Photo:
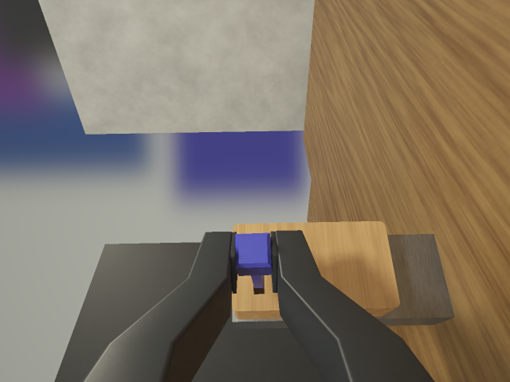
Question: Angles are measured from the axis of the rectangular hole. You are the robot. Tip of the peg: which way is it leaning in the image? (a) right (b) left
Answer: a
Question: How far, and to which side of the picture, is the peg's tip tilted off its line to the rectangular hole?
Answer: 3° to the right
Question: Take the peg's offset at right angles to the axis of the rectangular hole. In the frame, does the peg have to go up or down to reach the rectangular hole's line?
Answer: It has to go up in the frame.
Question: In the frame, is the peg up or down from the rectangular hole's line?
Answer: It's down from the line in the frame.
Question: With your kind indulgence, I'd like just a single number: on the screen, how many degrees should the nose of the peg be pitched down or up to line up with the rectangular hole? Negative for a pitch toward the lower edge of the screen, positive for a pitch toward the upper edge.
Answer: -2°
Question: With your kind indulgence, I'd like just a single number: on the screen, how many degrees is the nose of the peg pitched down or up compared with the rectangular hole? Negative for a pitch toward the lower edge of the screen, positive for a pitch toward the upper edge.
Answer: +2°
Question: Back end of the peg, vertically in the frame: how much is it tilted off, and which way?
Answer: 2°, down
